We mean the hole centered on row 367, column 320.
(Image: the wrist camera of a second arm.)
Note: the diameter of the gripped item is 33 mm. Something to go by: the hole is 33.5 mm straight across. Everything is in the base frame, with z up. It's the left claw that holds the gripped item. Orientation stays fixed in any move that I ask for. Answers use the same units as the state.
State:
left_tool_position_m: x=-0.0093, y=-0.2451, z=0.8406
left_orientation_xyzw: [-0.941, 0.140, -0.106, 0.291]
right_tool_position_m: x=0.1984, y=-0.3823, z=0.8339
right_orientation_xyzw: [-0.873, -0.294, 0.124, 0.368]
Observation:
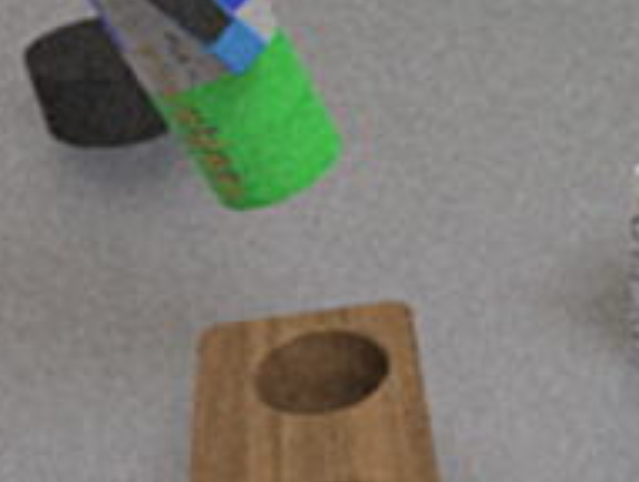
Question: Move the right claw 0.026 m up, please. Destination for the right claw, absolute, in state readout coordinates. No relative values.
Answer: x=0.1984, y=-0.3823, z=0.8599

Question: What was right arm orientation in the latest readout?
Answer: [-0.873, -0.294, 0.124, 0.368]
